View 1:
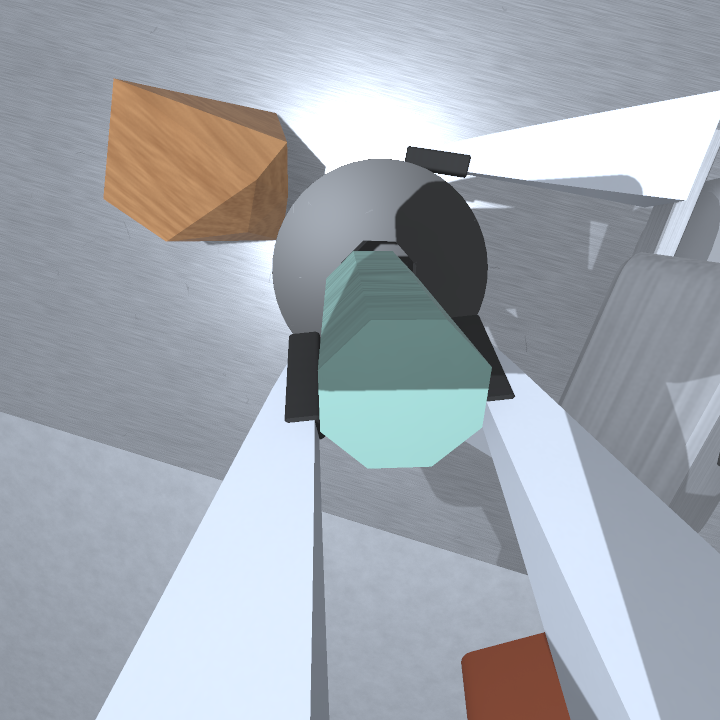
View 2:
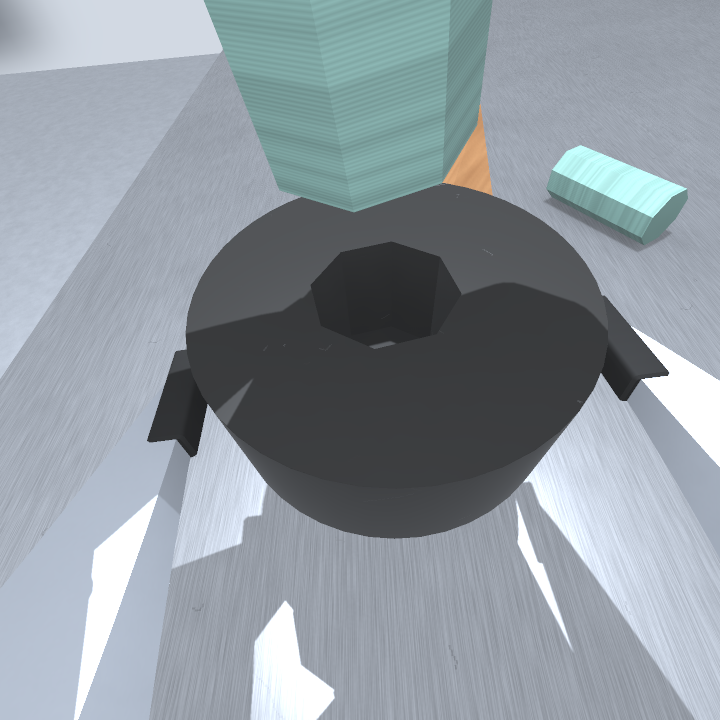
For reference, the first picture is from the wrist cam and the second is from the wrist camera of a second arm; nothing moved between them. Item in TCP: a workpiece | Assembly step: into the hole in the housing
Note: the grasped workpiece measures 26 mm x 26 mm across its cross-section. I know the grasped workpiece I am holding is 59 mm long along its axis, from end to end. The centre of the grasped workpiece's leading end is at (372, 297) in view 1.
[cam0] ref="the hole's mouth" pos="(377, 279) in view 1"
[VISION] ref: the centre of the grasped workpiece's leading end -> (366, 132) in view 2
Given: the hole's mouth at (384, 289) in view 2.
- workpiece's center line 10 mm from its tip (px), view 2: (354, 45)
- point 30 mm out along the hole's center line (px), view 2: (381, 117)
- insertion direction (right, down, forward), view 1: [0.09, -0.29, 0.95]

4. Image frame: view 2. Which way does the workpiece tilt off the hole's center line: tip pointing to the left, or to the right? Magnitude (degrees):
5 deg right

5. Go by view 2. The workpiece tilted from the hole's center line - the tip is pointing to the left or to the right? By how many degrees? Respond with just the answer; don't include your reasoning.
5 deg right

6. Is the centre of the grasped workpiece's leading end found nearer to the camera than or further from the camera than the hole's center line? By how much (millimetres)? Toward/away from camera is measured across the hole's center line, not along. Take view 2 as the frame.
0.3 mm nearer

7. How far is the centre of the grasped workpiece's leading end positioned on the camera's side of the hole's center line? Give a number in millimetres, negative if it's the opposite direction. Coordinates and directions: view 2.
0.3
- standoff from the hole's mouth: 28.4 mm

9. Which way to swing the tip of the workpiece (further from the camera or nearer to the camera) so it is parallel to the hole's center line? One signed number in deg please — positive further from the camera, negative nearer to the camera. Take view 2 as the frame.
-10
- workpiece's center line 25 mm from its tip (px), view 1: (381, 326)

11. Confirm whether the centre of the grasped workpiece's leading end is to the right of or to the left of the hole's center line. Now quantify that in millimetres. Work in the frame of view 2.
2.0 mm left

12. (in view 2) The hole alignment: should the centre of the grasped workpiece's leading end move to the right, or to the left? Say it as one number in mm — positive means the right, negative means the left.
2.0
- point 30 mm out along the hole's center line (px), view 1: (372, 290)
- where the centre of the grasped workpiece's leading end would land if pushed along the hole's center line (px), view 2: (373, 290)
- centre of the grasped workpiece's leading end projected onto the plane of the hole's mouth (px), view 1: (376, 285)

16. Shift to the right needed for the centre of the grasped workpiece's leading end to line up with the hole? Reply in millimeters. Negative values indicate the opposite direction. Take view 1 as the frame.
0.2

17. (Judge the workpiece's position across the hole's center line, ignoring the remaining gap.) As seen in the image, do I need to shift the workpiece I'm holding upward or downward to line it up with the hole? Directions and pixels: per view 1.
upward

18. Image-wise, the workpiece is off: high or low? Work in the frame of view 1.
Low

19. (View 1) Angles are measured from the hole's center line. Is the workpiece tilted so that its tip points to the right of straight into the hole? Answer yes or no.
no
